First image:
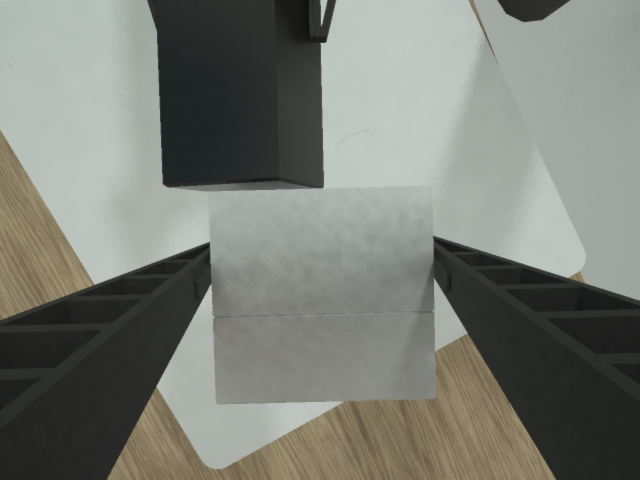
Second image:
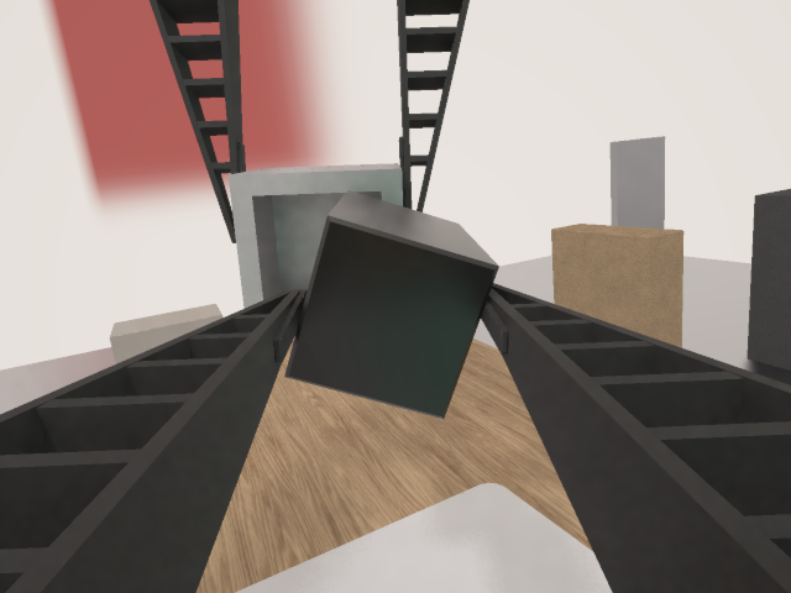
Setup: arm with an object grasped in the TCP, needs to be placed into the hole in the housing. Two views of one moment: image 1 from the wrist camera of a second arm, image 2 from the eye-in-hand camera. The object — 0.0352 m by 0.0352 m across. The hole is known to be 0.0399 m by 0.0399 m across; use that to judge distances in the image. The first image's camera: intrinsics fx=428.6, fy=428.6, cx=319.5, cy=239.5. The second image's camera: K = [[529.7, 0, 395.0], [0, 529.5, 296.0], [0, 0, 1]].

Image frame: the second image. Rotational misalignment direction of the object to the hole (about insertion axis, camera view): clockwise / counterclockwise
clockwise

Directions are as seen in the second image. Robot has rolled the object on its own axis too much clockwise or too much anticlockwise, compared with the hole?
clockwise

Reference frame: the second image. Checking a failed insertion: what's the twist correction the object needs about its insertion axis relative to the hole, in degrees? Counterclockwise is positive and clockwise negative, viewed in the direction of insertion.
19°

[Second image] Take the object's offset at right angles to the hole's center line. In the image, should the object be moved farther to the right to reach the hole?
No

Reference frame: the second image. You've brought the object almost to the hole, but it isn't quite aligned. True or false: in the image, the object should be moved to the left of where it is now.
True

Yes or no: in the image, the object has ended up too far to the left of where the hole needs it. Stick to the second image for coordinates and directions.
No

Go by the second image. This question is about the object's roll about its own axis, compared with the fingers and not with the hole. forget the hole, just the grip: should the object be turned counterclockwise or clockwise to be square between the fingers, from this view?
counterclockwise

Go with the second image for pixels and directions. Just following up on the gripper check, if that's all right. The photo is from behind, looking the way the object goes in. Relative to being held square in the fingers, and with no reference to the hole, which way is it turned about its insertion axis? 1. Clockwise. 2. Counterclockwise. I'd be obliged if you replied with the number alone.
1

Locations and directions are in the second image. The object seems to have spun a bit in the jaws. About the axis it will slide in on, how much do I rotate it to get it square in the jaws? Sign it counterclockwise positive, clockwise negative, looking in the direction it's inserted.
19°

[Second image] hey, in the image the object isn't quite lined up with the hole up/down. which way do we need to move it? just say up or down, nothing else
up

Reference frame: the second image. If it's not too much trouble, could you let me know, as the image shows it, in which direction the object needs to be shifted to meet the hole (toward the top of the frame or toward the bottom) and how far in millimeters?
Toward the top of the frame, 0.7 mm
